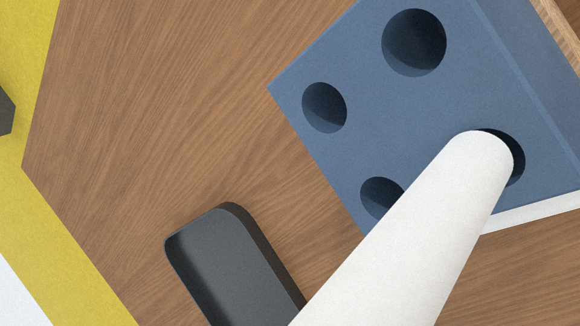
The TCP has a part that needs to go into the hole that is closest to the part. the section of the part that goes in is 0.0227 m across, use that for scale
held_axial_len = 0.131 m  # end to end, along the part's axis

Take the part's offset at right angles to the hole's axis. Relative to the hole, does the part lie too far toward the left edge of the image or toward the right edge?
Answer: It lies too far toward the left edge.

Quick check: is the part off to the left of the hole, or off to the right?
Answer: It's off to the left.
